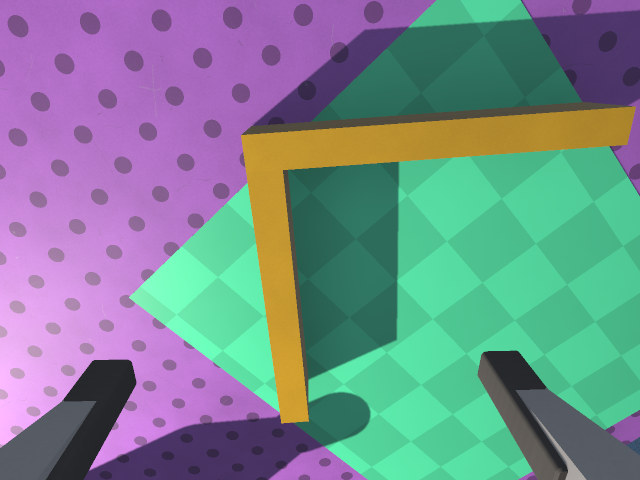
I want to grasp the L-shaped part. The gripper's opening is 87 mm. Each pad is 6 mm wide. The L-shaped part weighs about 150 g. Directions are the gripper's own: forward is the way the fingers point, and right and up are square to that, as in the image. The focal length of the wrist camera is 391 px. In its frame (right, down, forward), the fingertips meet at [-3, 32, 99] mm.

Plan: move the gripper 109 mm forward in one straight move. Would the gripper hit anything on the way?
No.

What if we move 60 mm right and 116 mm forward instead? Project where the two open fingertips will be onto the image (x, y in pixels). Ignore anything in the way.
[338, 216] and [500, 215]

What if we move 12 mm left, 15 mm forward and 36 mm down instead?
[136, 430] and [406, 423]

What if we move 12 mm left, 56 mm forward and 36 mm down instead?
[175, 347] and [383, 343]
